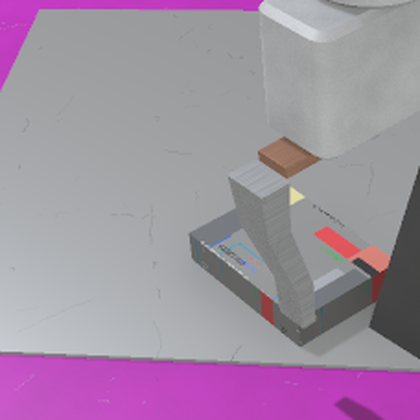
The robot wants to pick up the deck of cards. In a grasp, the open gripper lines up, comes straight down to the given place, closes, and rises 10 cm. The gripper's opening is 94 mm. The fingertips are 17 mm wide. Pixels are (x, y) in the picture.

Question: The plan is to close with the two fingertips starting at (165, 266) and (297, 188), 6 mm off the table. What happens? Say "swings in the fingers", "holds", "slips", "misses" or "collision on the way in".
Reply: holds
